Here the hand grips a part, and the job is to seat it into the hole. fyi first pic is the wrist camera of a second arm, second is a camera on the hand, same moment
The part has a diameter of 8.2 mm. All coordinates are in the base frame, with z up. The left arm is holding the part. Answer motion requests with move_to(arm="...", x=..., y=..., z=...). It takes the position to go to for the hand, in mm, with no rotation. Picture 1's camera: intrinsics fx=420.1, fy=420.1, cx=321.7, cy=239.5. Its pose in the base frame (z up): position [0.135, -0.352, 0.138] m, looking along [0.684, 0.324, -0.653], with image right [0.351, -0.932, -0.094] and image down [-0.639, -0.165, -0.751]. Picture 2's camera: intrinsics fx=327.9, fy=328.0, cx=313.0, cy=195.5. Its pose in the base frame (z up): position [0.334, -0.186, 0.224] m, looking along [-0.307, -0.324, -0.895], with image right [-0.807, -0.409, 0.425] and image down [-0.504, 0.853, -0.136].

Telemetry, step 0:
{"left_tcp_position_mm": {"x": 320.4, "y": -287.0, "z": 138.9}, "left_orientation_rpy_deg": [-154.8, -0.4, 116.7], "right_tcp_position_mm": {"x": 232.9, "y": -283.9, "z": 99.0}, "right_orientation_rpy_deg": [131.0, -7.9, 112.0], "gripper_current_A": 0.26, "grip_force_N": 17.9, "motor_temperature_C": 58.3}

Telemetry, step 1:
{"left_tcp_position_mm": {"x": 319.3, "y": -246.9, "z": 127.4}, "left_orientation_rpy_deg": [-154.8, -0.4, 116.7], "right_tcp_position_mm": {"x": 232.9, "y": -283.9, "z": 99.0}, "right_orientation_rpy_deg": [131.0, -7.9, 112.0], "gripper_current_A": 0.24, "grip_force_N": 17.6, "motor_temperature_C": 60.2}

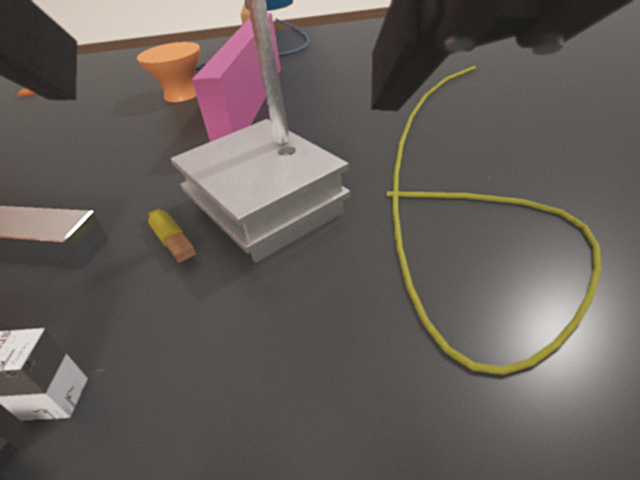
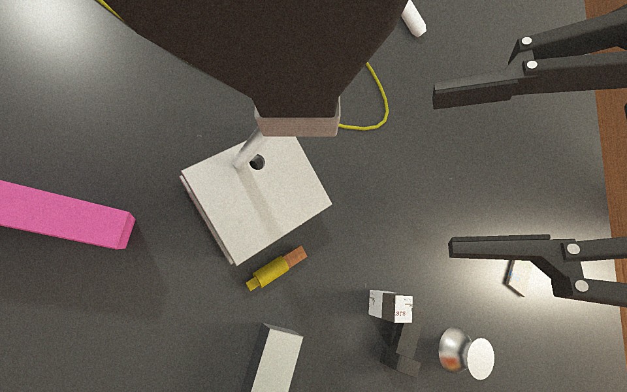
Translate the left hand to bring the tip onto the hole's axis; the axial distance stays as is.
move_to(arm="left", x=310.1, y=-253.4, z=127.4)
